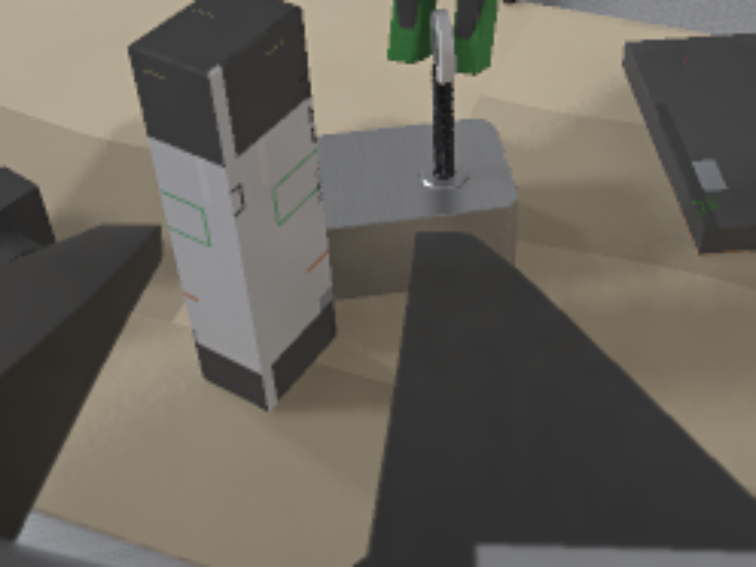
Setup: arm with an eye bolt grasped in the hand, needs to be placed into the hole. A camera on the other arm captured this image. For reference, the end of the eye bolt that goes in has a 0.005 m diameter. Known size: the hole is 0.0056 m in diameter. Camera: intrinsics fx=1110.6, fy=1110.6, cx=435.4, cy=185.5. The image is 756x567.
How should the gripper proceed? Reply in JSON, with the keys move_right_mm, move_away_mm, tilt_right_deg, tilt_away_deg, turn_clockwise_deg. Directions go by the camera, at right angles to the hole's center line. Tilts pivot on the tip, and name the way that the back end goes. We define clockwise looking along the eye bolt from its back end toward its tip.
{"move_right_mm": 0.0, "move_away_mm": 0.0, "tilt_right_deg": 0, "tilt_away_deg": 0, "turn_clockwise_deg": 0}
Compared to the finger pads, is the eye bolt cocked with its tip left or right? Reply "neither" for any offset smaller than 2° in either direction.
neither
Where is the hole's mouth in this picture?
(443, 172)
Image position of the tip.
(443, 172)
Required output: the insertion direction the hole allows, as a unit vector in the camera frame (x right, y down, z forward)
[0.01, 0.76, 0.65]
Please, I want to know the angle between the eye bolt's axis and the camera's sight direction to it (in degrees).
51
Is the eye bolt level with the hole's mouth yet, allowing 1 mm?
yes
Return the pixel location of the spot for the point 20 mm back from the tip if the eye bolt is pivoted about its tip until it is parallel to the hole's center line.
(443, 105)
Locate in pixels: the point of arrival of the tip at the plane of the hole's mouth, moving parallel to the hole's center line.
(443, 172)
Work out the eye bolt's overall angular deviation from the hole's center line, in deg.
0
